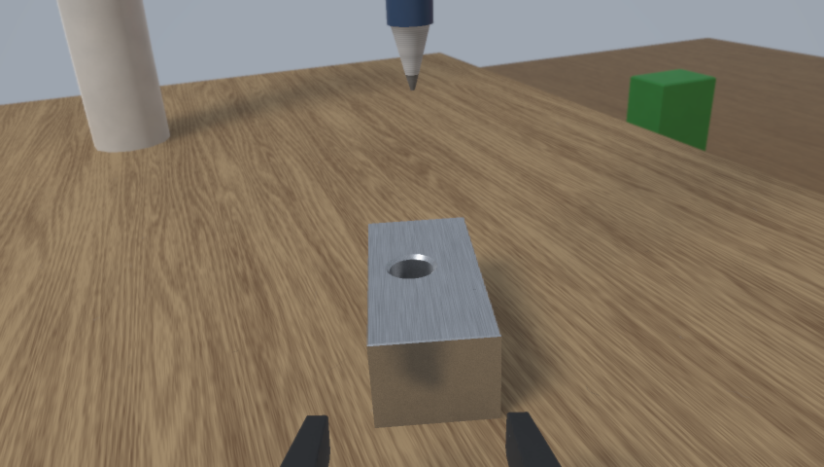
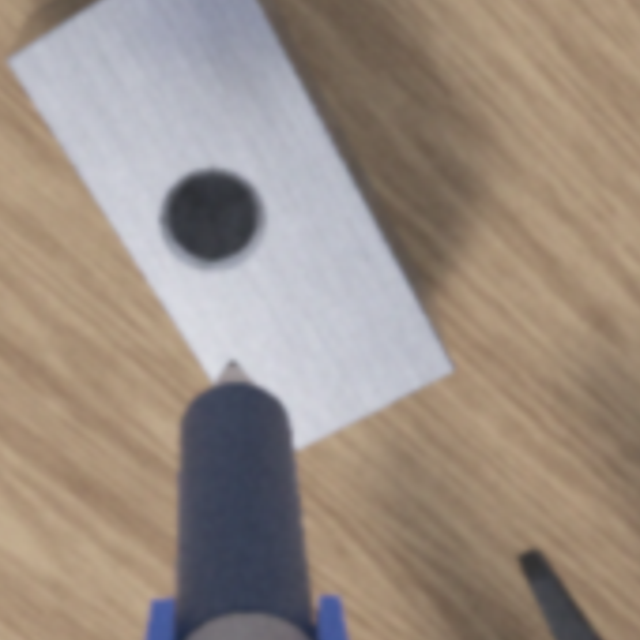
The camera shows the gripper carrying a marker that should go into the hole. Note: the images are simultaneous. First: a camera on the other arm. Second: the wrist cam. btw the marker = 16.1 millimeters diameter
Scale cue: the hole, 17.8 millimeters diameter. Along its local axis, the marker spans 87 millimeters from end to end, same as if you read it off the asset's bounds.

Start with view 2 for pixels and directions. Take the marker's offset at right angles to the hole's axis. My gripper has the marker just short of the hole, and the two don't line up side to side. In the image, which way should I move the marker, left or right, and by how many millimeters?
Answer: Left, 4 mm

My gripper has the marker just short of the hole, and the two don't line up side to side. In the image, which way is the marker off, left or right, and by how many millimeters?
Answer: Right, 4 mm

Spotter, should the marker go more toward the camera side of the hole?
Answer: No

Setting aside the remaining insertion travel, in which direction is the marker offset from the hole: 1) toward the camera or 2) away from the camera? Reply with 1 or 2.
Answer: 1

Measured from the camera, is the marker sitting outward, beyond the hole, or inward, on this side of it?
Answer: Inward
